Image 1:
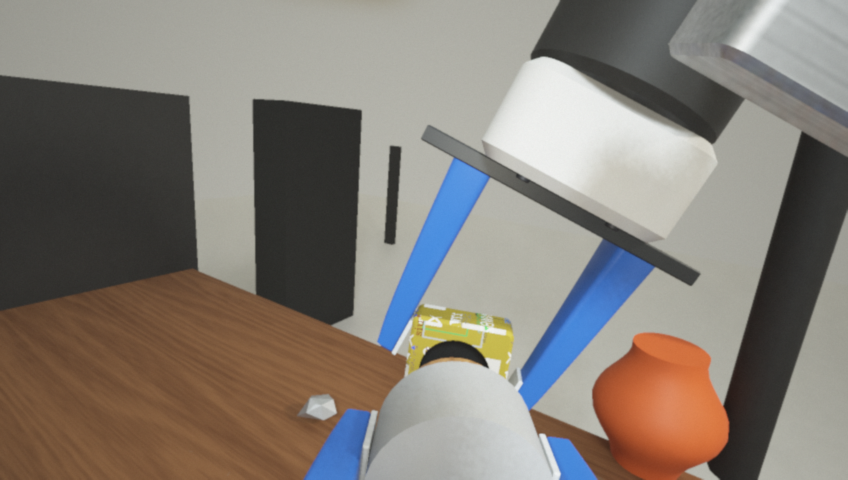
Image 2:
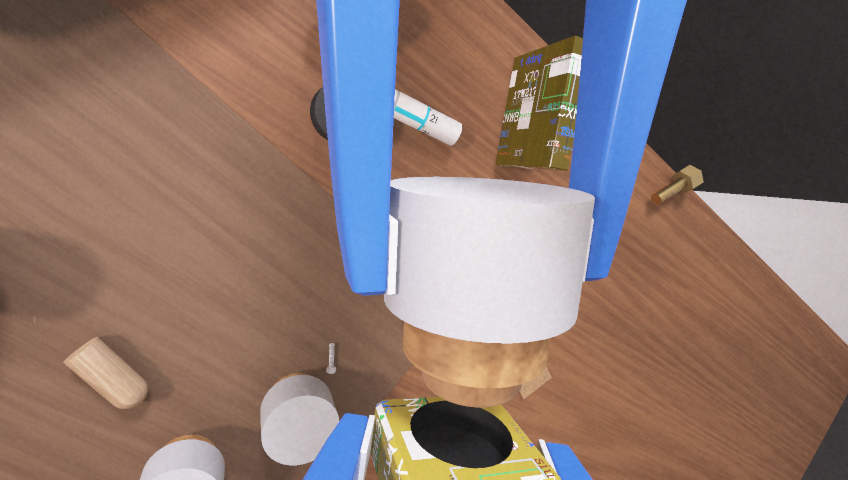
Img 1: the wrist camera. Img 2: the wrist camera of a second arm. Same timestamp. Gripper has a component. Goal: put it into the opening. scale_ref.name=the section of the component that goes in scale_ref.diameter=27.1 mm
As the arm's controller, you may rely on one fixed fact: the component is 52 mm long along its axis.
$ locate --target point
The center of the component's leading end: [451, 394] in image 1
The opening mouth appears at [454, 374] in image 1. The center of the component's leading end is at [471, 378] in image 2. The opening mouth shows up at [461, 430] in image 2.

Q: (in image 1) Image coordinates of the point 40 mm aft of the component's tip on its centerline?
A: [456, 471]
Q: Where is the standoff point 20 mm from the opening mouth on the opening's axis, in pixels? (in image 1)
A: [450, 400]
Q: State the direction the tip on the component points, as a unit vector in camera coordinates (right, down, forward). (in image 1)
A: [0.03, -0.19, 0.98]
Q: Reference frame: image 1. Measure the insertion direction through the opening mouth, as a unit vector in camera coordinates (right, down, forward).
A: [0.13, -0.17, 0.98]
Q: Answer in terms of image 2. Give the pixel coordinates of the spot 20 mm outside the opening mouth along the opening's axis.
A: [473, 365]
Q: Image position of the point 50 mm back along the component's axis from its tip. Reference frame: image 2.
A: [487, 195]
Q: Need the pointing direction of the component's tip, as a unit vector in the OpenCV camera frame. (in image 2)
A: [-0.05, 0.97, 0.24]
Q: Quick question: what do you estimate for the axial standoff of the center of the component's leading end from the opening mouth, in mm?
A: 16 mm
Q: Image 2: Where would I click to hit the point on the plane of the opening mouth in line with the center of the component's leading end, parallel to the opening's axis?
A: [461, 430]
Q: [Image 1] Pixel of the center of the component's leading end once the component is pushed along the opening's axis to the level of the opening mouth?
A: [454, 374]
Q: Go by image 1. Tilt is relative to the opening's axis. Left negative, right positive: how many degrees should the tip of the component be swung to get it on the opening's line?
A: 6°
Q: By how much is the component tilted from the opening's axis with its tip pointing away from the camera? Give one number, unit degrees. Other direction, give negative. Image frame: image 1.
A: 0
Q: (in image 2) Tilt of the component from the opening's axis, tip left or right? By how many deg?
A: Right, 5°
